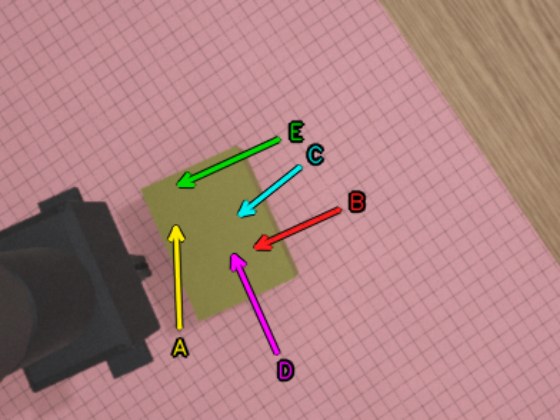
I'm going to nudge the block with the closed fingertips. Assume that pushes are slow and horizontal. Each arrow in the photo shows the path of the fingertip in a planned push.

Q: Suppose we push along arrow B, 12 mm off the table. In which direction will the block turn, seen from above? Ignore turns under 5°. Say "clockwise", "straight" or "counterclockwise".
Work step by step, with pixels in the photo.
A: The push goes from (338, 209) to (257, 247).
In the photo, it goes mostly left.
The center of mass is at (222, 232).
The push's line passes below the center of mass.
Pushing left, below the center of mass, turns it clockwise.
Answer: clockwise
